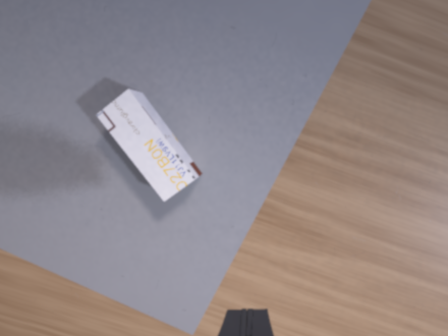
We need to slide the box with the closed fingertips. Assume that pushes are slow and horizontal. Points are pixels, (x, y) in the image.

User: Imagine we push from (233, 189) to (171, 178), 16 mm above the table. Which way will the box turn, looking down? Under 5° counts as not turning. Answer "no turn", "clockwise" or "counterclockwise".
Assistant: clockwise
